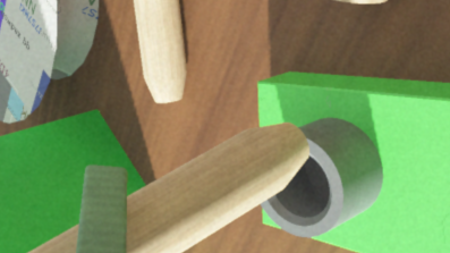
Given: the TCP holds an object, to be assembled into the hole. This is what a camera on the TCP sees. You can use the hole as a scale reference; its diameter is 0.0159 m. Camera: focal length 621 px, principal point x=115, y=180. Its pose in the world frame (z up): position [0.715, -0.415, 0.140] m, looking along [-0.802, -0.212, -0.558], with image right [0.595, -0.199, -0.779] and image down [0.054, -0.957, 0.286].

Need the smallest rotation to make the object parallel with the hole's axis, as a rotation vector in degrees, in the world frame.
[-12, 12, 0]
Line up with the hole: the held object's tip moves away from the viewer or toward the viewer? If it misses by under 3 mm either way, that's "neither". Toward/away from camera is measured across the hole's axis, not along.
away
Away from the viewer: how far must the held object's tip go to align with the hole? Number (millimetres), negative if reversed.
13.1
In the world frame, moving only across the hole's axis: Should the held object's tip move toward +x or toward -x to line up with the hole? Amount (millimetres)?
9.0 mm -x
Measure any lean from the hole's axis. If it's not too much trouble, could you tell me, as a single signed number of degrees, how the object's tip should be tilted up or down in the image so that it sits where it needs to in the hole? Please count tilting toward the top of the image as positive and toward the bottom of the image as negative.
-6.6°
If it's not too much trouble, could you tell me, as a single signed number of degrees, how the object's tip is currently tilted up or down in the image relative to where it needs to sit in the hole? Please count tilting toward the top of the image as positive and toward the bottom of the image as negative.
+6.6°
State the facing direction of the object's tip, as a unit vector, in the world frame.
[0.21, 0.20, -0.96]
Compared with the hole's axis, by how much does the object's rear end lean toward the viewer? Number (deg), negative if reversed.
-15.6
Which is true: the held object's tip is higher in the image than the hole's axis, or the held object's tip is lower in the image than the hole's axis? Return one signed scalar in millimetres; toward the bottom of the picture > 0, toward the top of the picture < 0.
-8.8
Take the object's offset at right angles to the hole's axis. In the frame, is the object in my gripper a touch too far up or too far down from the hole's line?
up
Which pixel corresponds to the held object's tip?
x=293, y=141
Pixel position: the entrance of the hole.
x=294, y=186
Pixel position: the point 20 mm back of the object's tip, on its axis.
x=216, y=187
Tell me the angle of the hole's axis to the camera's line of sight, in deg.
41.4
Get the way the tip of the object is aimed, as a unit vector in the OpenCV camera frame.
[0.83, -0.46, 0.33]
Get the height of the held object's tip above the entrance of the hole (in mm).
9.7
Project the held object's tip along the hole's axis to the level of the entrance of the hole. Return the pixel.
x=321, y=130
